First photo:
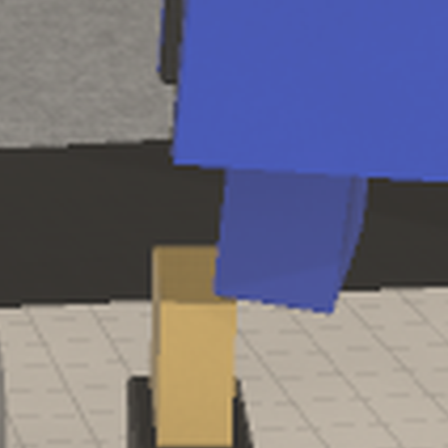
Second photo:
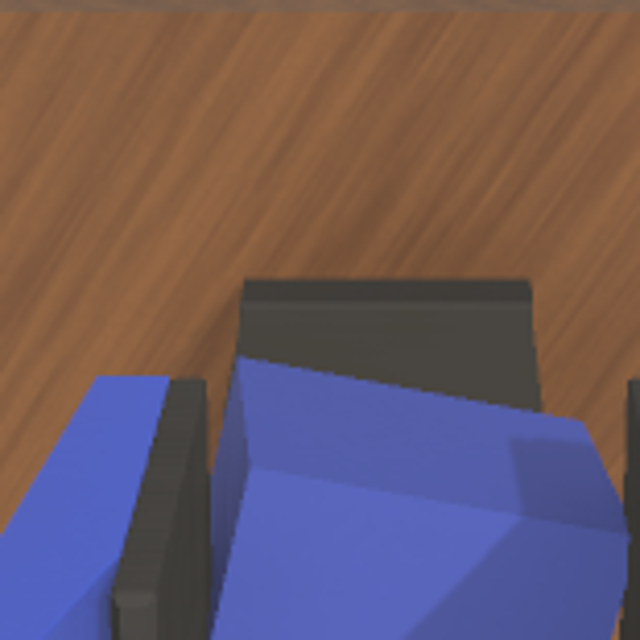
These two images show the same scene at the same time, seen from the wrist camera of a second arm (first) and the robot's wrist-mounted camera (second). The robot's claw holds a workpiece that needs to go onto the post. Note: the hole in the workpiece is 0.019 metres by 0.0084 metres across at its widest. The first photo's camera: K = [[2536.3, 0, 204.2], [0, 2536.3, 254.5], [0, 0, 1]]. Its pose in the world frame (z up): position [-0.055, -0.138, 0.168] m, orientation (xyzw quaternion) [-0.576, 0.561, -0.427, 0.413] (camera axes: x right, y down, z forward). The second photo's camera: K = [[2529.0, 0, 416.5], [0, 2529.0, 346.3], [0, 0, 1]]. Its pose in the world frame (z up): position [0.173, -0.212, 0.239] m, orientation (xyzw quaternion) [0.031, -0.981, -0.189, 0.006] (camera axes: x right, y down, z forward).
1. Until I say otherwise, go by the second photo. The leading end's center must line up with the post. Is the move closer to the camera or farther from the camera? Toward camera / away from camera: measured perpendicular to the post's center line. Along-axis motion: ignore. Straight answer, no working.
Farther
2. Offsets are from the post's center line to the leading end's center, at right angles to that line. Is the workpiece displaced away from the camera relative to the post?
No
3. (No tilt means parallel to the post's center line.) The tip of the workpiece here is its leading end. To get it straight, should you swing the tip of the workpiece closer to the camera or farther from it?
closer
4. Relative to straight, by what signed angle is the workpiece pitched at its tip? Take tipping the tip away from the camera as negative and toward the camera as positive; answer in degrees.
-4°
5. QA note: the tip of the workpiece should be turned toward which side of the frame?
Right
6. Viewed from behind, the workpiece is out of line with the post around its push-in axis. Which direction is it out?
Clockwise
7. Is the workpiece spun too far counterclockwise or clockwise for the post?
Clockwise
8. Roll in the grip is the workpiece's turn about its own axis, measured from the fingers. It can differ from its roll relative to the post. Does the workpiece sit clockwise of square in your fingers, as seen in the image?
Yes
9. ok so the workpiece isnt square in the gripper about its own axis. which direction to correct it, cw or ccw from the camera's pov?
ccw
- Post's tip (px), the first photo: (193, 274)
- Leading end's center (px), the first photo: (289, 262)
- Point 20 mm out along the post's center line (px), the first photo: (199, 64)
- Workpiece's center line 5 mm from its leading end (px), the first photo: (296, 212)
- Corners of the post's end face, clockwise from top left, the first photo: (153, 246), (224, 247), (236, 303), (160, 303)
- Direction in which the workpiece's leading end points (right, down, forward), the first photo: [-0.10, 0.92, 0.38]
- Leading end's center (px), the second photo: (391, 470)
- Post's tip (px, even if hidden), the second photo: (380, 589)
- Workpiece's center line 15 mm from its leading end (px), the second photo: (416, 564)
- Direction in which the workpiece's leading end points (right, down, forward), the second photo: [-0.10, -0.30, 0.95]
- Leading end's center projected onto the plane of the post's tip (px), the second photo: (391, 460)
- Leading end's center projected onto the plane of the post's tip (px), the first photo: (289, 277)
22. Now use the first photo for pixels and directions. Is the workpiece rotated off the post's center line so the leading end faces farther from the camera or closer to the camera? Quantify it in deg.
Farther, 5°
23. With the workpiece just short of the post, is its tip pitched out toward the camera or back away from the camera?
Back away from the camera
